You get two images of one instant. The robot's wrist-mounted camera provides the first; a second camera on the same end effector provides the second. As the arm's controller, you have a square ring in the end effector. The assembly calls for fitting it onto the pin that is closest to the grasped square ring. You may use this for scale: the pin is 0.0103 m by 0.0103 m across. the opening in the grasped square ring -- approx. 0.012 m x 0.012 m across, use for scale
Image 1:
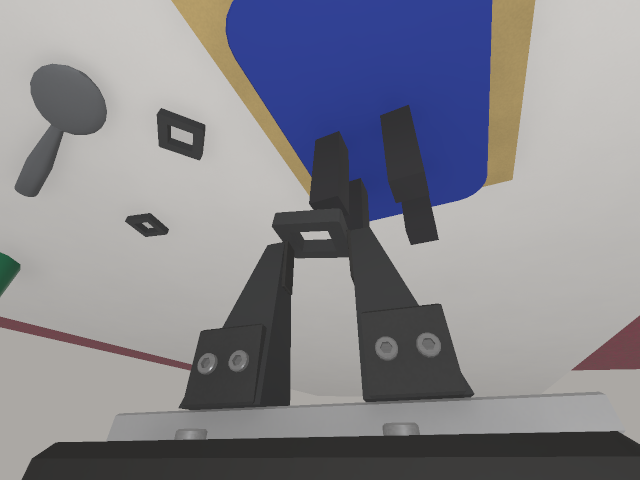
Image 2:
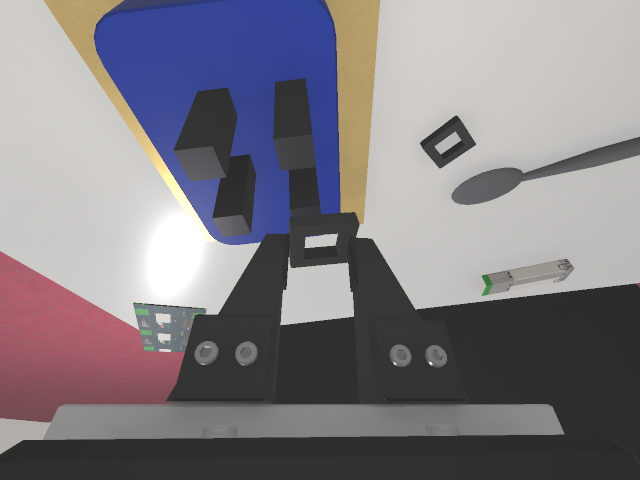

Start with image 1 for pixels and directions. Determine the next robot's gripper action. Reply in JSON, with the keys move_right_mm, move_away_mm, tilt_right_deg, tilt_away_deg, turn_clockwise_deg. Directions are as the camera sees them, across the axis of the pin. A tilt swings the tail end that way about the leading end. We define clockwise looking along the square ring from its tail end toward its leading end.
{"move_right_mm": 4.0, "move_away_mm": -1.1, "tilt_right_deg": 4, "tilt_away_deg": -3, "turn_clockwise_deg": -10}
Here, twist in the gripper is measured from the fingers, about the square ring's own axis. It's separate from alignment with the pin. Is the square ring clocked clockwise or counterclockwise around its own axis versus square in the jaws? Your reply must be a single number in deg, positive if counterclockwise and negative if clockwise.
0
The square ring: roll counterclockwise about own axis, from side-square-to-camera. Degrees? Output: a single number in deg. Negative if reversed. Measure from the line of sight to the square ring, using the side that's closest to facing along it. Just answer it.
22
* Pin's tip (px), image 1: (329,209)
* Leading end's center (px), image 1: (316,229)
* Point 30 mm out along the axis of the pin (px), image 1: (325,292)
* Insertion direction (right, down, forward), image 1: [0.05, -0.83, 0.56]
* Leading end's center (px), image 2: (320,235)
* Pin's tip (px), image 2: (306,217)
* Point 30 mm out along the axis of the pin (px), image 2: (312,296)
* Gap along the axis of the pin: 7.9 mm
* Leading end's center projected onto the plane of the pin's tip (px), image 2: (318,218)
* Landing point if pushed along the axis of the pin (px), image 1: (317,210)
